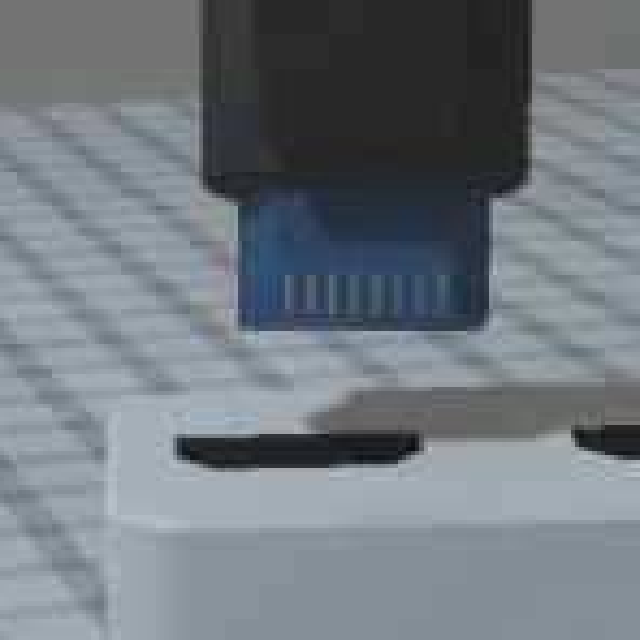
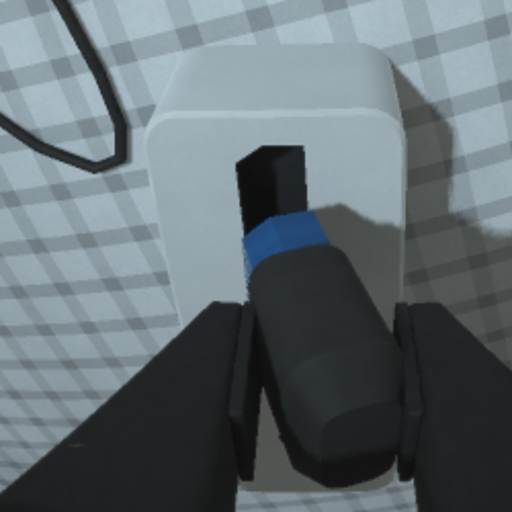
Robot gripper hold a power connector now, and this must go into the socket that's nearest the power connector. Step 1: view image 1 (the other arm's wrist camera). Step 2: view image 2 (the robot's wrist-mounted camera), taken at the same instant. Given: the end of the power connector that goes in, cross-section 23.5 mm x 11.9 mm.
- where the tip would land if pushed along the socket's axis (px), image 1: (361, 445)
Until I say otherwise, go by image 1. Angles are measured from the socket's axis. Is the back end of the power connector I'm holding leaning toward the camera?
No.
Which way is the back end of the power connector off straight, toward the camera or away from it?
Away from the camera, by 18°.
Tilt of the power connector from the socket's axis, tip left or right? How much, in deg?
0 degrees
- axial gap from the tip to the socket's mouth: 11.4 mm
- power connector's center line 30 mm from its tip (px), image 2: (337, 401)
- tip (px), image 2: (278, 267)
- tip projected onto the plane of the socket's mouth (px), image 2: (282, 227)
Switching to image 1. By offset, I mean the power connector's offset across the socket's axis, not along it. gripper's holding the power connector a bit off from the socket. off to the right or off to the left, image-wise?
to the right
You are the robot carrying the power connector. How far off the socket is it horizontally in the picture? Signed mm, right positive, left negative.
+6.0 mm
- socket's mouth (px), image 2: (273, 201)
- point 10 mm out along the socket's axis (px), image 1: (298, 344)
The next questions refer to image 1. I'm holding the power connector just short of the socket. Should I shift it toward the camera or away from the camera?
I should shift it toward the camera.
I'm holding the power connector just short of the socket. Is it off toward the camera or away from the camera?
It's off away from the camera.
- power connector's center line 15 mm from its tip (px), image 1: (364, 157)
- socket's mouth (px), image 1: (299, 450)
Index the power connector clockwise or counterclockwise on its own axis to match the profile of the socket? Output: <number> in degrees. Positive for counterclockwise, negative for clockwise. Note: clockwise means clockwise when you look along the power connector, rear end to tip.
2
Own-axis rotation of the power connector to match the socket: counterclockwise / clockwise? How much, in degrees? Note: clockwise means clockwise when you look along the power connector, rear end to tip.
counterclockwise, 2 degrees
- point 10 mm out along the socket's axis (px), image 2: (269, 236)
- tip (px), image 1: (362, 324)
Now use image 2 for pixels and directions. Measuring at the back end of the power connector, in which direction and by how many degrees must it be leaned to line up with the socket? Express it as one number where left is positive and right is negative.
+18°
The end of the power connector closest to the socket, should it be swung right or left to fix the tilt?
It should be swung right.
